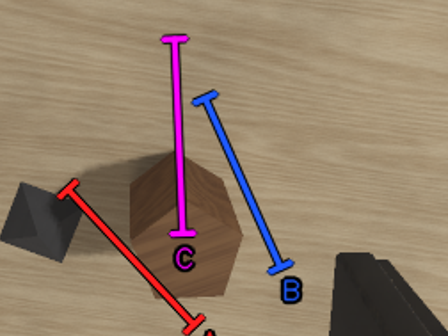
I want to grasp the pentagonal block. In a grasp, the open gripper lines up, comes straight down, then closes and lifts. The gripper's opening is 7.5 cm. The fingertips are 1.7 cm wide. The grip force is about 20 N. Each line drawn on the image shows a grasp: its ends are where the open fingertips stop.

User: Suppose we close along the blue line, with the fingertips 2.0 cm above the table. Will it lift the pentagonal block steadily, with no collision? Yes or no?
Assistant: No
